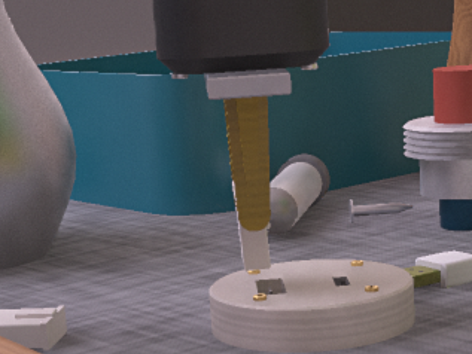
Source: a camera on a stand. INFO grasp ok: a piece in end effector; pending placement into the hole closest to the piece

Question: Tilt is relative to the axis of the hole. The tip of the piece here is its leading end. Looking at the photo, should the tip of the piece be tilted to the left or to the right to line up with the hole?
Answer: To the left.

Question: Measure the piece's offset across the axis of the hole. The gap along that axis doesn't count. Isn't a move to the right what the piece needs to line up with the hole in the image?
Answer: Yes

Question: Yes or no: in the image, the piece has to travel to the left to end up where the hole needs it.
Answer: No

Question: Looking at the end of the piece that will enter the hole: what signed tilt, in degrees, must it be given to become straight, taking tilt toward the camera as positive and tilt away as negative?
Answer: 7°

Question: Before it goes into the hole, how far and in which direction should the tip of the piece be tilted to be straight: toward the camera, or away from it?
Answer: 7° toward the camera

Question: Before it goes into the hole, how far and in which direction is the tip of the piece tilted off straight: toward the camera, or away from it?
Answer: 7° away from the camera
